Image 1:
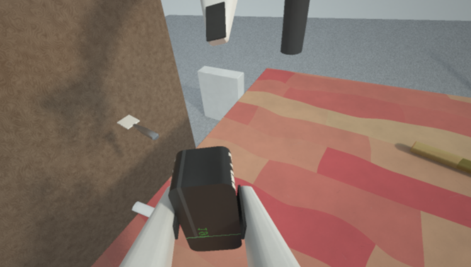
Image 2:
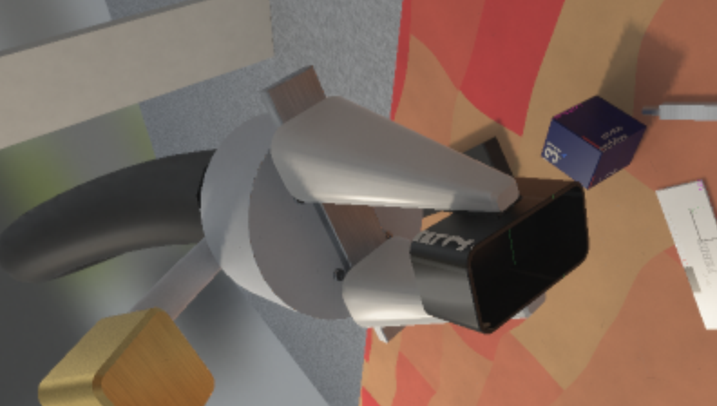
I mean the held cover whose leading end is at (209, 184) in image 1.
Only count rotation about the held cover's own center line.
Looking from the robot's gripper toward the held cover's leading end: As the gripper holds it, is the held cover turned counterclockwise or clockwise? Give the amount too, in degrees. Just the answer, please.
counterclockwise, 8°
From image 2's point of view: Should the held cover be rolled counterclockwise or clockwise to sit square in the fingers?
counterclockwise
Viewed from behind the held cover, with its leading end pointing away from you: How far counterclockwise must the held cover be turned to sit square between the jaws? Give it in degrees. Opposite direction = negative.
-8
